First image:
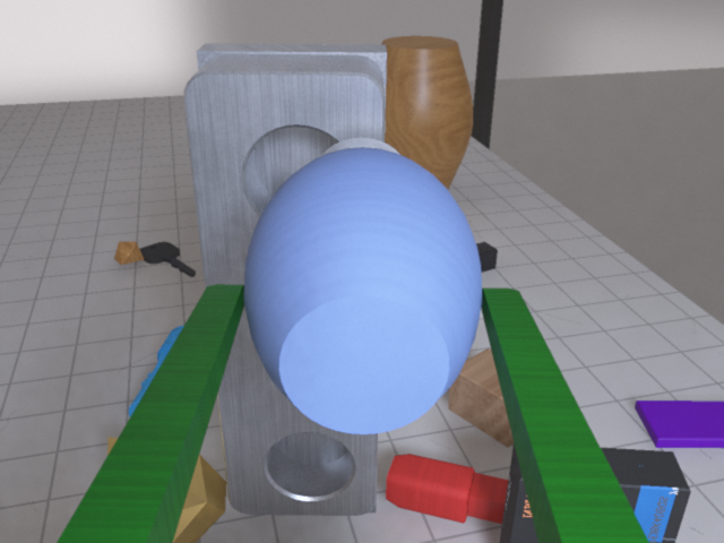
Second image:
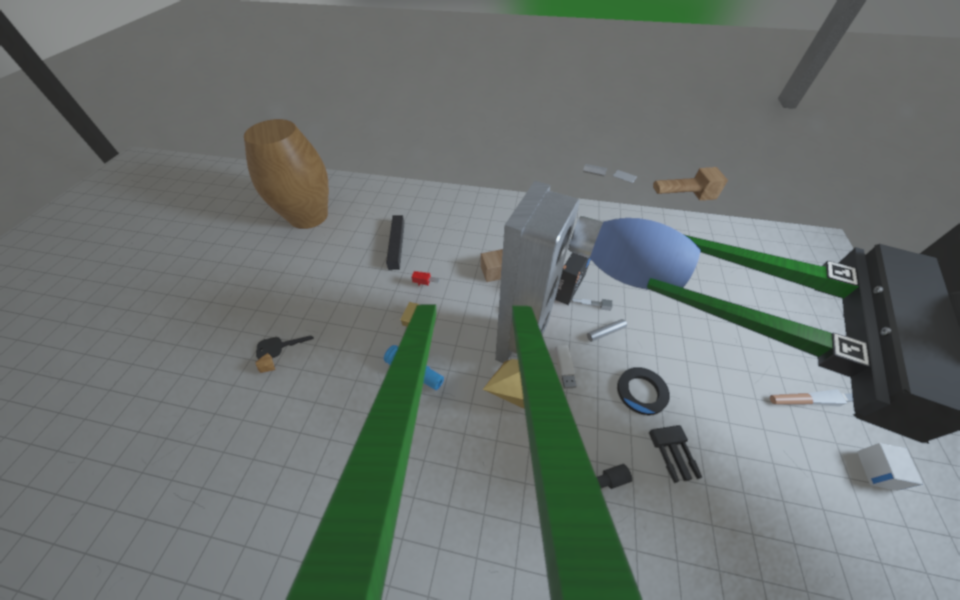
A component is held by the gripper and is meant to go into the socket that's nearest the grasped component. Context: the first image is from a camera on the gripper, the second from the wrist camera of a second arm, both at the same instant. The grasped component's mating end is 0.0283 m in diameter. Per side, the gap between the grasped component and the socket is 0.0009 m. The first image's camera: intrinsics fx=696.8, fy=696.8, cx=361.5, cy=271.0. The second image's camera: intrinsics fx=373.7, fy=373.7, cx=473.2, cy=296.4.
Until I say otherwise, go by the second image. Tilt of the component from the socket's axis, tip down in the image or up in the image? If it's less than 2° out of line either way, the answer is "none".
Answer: none
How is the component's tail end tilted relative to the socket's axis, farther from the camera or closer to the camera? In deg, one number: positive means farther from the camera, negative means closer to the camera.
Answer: 1
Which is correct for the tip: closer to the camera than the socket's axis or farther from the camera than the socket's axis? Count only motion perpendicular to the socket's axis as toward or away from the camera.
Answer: farther
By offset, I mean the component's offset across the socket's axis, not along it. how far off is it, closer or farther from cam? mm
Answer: farther, 12.9 mm
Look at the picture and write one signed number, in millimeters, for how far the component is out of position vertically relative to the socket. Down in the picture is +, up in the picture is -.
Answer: -11.5 mm
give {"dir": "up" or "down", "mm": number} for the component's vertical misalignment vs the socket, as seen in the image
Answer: {"dir": "up", "mm": 11.5}
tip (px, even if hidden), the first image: [361, 185]
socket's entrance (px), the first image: [299, 181]
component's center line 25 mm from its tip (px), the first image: [361, 223]
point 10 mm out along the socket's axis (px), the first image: [295, 194]
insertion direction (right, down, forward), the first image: [0.01, -0.47, 0.88]
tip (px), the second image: [574, 233]
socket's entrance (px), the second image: [563, 246]
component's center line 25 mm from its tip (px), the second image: [606, 243]
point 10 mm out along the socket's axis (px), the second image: [576, 250]
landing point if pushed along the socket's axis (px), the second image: [570, 232]
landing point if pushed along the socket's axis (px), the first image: [361, 182]
